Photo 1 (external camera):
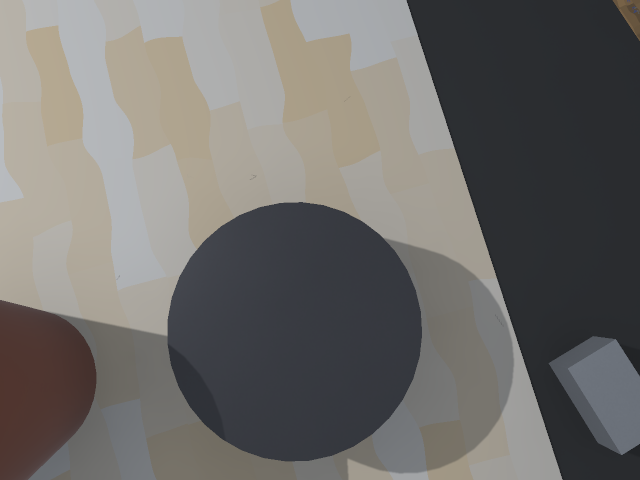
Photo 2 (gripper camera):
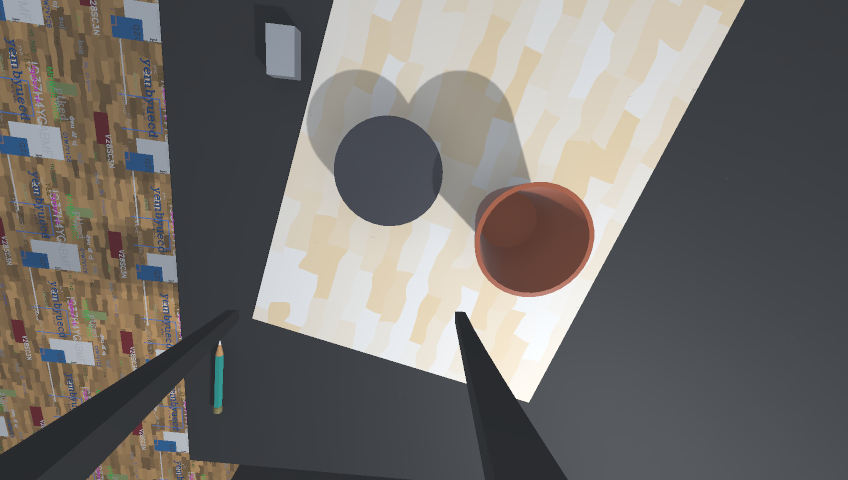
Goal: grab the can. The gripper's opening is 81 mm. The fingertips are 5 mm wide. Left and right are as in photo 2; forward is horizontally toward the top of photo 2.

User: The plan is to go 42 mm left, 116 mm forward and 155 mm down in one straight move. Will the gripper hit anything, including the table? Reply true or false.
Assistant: false
